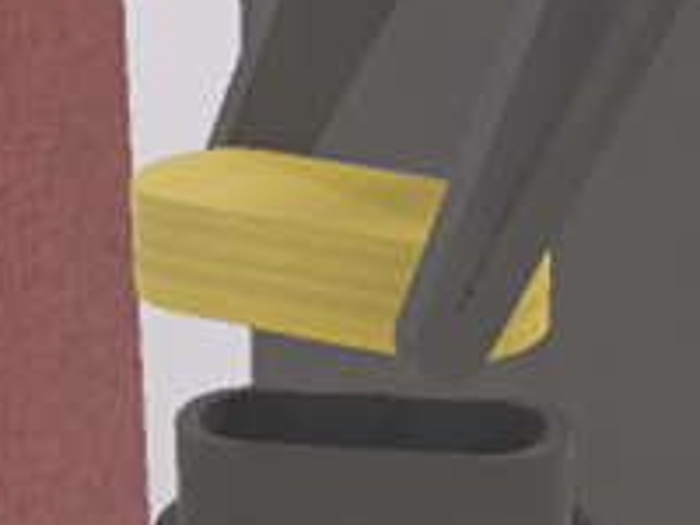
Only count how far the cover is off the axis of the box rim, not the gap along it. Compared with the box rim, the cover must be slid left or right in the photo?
Right
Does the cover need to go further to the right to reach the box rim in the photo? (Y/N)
Y
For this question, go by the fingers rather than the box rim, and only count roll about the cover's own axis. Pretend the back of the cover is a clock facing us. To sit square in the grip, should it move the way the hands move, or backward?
It should move the way the hands move, 31°.
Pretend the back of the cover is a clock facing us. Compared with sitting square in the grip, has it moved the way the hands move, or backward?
It has moved backward, 31°.
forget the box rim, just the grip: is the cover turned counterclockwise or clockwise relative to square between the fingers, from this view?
counterclockwise
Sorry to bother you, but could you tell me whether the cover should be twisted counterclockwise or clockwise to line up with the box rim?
Counterclockwise
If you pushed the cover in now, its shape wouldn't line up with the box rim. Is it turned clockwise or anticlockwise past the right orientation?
It's turned clockwise past it.
